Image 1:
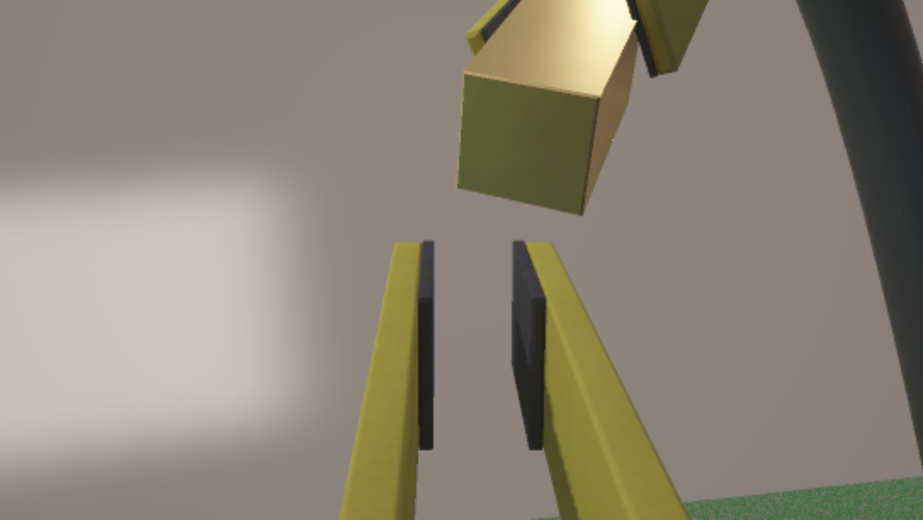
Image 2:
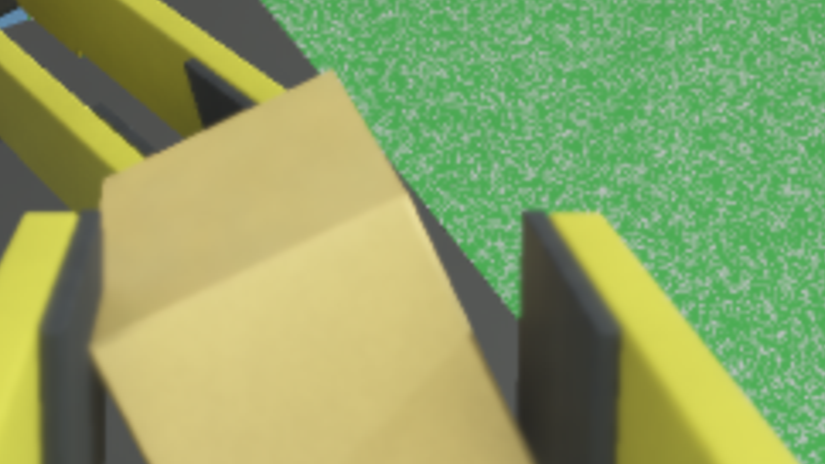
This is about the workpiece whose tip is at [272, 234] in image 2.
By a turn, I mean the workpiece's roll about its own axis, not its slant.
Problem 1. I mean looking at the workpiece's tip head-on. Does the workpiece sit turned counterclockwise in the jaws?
No
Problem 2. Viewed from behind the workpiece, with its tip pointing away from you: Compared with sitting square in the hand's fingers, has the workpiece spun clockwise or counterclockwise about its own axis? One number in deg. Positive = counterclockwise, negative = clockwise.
26
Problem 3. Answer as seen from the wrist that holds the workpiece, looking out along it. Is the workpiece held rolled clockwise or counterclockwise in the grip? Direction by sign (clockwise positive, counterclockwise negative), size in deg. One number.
-26
